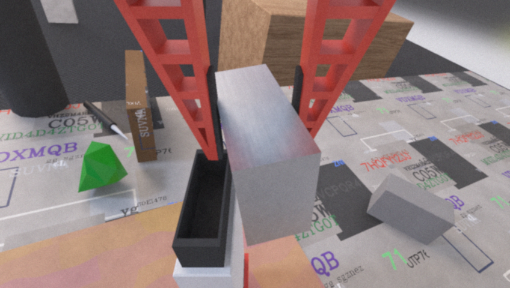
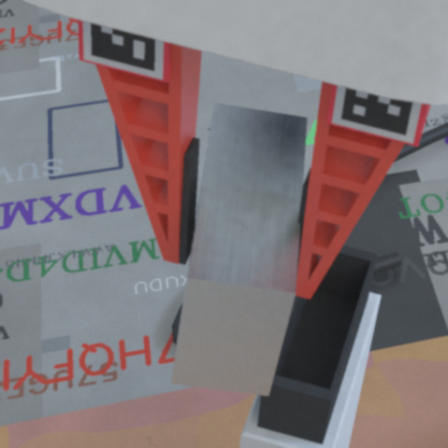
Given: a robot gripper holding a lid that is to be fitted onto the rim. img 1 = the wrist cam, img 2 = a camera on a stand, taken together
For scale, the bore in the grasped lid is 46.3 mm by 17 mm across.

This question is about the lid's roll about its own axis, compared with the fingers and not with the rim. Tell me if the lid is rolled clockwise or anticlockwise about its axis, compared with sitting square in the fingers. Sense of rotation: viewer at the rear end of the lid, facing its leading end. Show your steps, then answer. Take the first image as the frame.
Across its leading end, its midline runs from (234, 185) to (285, 173)
Square in the fingers, that would run from (234, 180) to (286, 178)
So it's rolled about 13° anticlockwise
Answer: Anticlockwise
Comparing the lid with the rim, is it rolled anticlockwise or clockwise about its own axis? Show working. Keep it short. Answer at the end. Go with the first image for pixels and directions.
Across its leading end, its midline runs from (234, 185) to (285, 173)
Matched to the rim, that would run from (234, 180) to (286, 178)
So it's rolled about 13° anticlockwise
Answer: Anticlockwise
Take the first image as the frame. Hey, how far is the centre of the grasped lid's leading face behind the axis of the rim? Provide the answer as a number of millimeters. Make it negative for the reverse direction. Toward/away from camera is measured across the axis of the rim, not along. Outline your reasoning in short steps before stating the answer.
The first image: leading end at (260, 179), rim at (206, 189)
The second image: leading end at (230, 298), rim at (323, 314)
Let g be the gap along the axis, d the offset away from the first image's camera, and s the offset to the right in the first image
s ≈ 20.9 mm
In the first image it looks -1.4 mm out along the axis: 0.63 g + 0.77 d - 0.13 s = -1.4
In the second image it looks 0.2 mm out along the axis: 0.65 g - 0.76 d - 0.01 s = 0.2
Solving: g = 1.3 mm, d = 0.6 mm
Answer: 0.6
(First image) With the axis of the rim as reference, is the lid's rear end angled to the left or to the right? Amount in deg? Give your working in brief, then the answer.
Leading end at (260, 179)
30 mm back along its center line: (254, 115)
If it were straight, that would be at (261, 116)
The difference has a component of 7.3 px to the left
At about 3.26 px/mm, that's 7.3 / 3.26 = 2.2 mm
Its rear end leans asin(2.2 / 30) = 4° that way, so its leading end points to the right
Answer: Left, 4 deg
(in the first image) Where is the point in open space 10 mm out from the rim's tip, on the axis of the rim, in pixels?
(202, 171)
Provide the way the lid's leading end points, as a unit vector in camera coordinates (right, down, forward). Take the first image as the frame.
[0.08, 0.74, 0.66]
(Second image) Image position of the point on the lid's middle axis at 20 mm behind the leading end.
(242, 238)
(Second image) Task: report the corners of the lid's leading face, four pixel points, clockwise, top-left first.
(196, 210), (282, 222), (268, 396), (170, 384)
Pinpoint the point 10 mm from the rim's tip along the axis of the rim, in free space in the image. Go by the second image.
(328, 285)
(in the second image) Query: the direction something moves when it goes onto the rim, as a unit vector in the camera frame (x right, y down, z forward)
[-0.14, 0.72, 0.68]
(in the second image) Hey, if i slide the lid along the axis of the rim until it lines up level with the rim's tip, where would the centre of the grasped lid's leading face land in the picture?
(230, 302)
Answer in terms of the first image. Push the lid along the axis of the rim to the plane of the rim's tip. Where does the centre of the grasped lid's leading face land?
(260, 181)
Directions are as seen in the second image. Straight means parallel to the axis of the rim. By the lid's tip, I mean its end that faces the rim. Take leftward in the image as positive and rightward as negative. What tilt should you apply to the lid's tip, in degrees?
-4°
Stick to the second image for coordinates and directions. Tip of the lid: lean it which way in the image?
Right
